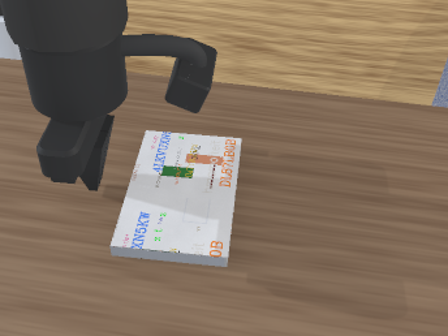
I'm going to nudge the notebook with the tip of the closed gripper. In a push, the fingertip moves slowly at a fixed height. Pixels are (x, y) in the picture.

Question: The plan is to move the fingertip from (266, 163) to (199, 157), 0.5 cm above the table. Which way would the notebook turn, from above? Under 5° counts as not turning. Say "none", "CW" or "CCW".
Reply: CCW
